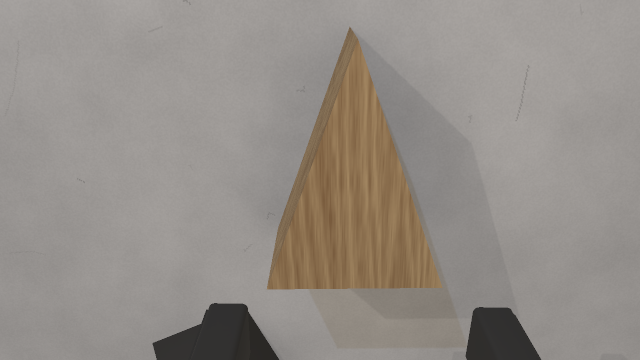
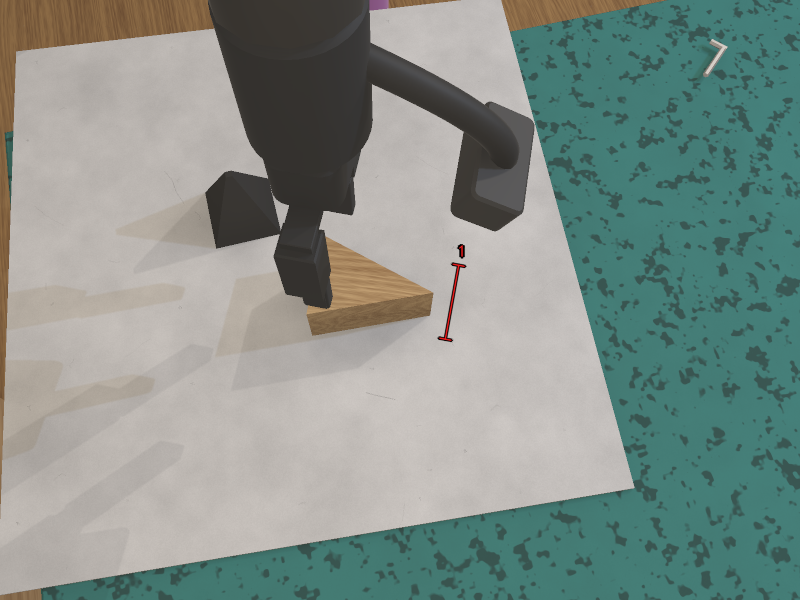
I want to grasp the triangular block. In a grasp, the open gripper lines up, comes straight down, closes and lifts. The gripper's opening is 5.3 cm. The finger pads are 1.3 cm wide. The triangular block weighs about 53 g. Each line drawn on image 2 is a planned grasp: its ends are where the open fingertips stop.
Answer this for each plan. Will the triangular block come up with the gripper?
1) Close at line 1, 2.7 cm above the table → No
